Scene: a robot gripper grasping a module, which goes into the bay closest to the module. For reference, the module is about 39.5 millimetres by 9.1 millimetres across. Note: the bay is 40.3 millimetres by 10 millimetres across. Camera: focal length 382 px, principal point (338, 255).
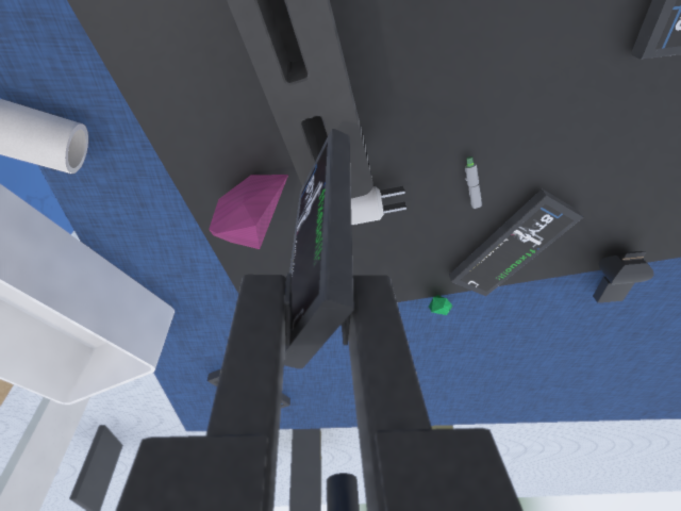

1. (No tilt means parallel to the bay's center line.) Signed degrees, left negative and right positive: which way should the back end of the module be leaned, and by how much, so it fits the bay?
+3°
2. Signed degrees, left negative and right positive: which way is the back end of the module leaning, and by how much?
-3°
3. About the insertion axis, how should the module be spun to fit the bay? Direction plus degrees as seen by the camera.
CCW 41°
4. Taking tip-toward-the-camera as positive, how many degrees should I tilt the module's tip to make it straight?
-3 degrees
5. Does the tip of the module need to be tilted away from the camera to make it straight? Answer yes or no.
yes
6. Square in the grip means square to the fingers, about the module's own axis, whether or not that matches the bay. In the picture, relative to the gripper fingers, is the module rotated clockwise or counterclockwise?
It's rotated clockwise.
